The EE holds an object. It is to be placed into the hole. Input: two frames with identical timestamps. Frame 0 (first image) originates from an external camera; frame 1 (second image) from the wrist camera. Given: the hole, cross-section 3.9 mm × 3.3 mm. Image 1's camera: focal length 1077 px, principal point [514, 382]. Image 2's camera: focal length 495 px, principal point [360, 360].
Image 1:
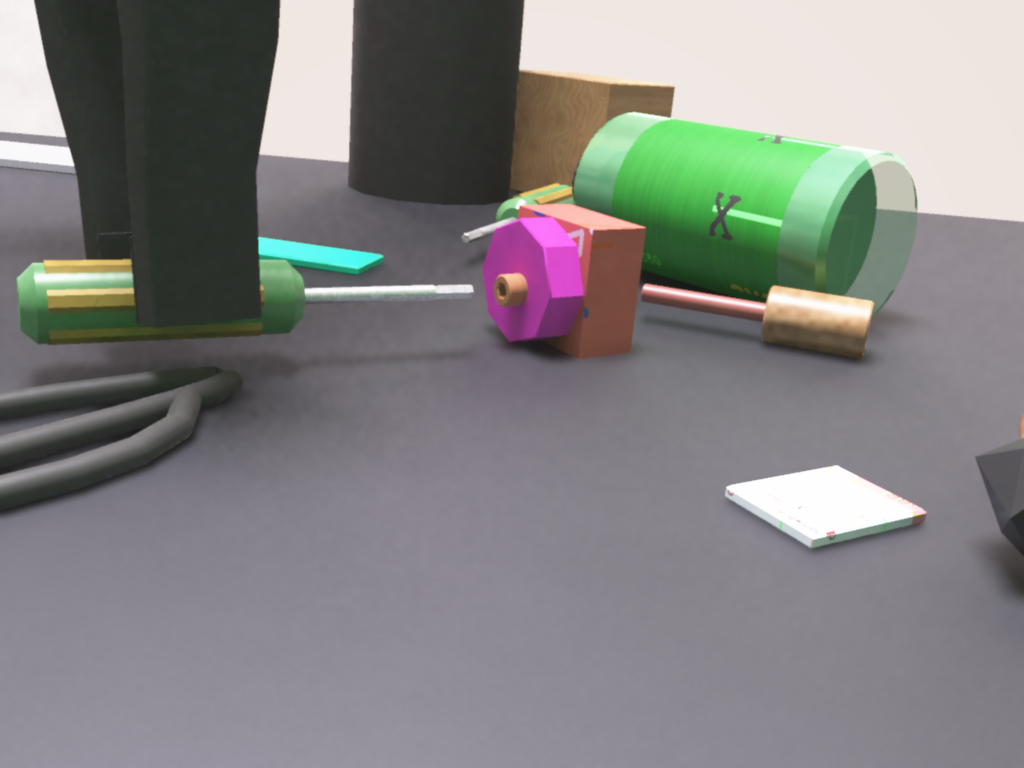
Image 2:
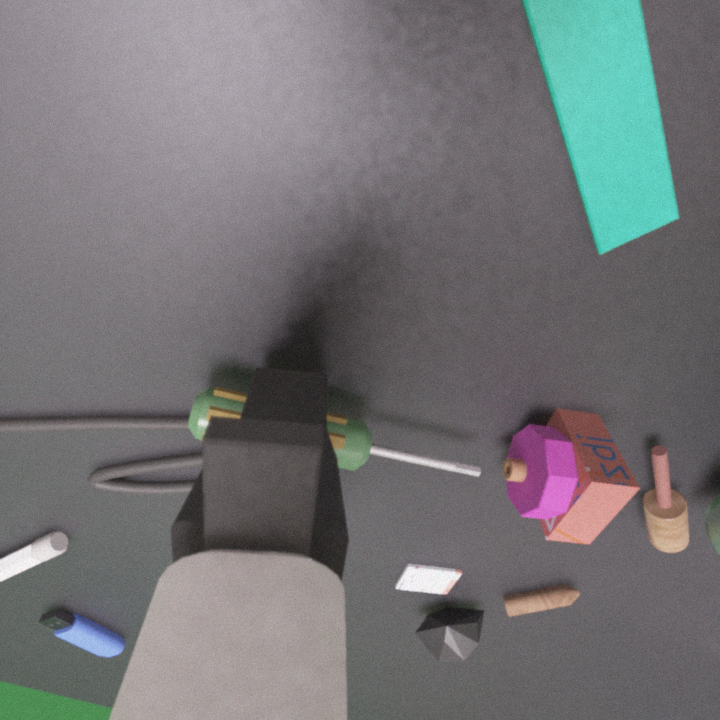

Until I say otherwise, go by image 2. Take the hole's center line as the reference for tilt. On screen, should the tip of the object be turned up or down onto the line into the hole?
up
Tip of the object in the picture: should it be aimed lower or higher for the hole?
higher
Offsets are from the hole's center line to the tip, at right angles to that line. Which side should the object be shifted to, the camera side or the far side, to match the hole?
The camera side, 1.0 mm.
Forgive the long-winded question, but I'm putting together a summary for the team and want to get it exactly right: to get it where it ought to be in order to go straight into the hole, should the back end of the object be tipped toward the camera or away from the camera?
Away
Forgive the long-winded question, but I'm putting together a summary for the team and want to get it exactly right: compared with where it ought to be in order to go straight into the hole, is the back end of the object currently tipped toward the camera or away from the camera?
Toward
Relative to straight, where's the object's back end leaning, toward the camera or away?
It's leaning toward the camera.
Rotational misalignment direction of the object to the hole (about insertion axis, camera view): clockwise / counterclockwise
counterclockwise
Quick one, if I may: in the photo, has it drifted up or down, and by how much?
Down, 2.2 mm
